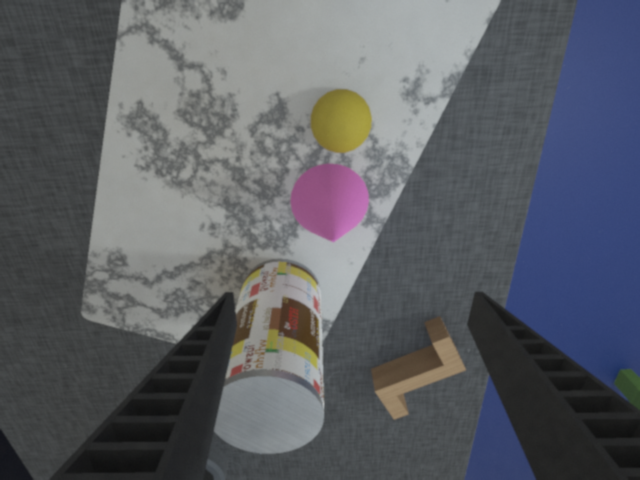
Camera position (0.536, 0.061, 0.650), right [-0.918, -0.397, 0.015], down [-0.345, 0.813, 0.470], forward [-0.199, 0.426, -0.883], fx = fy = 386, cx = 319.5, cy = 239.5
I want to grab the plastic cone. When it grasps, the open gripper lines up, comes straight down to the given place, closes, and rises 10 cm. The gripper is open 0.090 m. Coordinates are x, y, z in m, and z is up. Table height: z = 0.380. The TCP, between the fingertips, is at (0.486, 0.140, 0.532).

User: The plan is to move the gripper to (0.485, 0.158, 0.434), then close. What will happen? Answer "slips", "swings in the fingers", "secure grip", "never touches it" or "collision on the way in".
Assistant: secure grip
